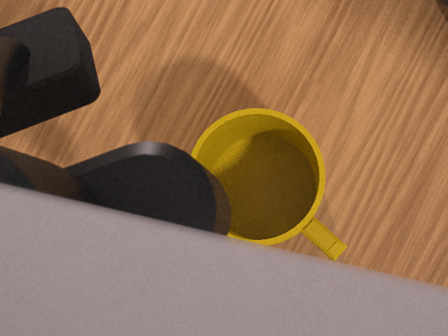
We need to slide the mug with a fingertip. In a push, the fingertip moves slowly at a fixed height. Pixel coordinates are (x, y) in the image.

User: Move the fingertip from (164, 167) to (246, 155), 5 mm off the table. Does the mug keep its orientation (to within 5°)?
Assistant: No.
